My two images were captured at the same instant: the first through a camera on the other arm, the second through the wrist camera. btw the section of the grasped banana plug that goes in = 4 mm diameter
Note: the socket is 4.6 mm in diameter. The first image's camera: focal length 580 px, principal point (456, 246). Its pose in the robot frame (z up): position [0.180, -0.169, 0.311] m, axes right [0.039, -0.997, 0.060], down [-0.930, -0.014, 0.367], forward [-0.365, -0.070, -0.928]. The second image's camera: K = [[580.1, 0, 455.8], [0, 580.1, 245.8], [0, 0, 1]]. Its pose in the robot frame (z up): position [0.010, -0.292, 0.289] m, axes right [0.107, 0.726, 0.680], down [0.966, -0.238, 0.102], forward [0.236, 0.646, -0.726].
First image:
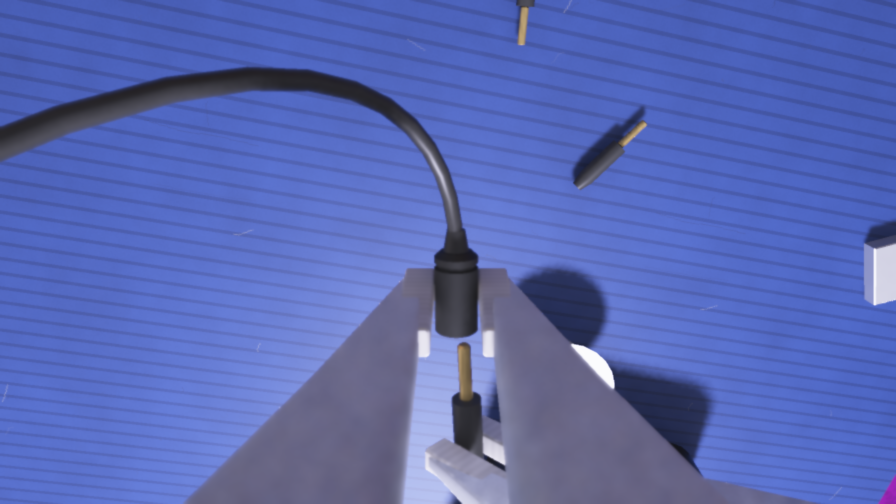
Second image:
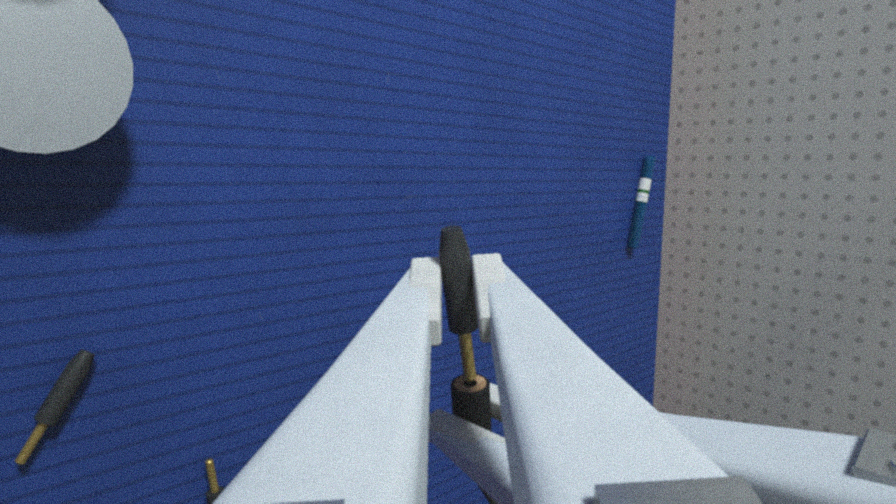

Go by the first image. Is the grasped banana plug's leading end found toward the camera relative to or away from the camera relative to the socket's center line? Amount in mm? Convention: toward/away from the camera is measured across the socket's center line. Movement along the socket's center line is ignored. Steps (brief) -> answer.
The first image: leading end at (463, 344), socket at (456, 330)
The second image: leading end at (470, 378), socket at (470, 383)
Let g be the gap along the axis, d the offset away from the first image's camera, and s the offset to the right in the first image
s ≈ 2.1 mm
In the first image it looks 4.1 mm out along the axis: 0.92 g - 0.39 d = 4.1
In the second image it looks 0.1 mm across the axis (right is positive): -0.73 d - 0.68 s = 0.1
Solving: g = 3.6 mm, d = -2.1 mm
Answer: toward, 2.1 mm
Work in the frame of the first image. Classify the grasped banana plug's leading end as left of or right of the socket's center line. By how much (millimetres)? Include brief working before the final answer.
Leading end at (463, 344), socket at (456, 330)
Gap along the axis ≈ 3.6 mm
Pushed straight in, it lands at (463, 332)
Its miss has a component of 7.2 px right
Scale that way ≈ 3.46 px/mm
Offset = 7.2 / 3.46 = 2.1 mm
Answer: right, 2.1 mm
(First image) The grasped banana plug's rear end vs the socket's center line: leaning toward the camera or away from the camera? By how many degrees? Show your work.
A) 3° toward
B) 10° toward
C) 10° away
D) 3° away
Leading end at (463, 344)
30 mm back along its center line: (468, 433)
If it were straight, that would be at (463, 436)
The difference has a component of 2.6 px away from the camera
At about 1.88 px/mm, that's 2.6 / 1.88 = 1.4 mm
Its rear end leans asin(1.4 / 30) = 3° that way, so its leading end points toward the camera
Answer: D
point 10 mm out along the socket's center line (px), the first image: (456, 361)
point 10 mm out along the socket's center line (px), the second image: (468, 355)
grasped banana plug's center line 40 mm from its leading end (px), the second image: (454, 259)
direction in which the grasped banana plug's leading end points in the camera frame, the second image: [0.12, 0.93, 0.34]
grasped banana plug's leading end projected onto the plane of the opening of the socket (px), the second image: (470, 388)
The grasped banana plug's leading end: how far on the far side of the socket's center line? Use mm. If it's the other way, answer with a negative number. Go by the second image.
-2.9
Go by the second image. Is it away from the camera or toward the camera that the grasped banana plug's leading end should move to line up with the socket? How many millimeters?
away, 2.9 mm
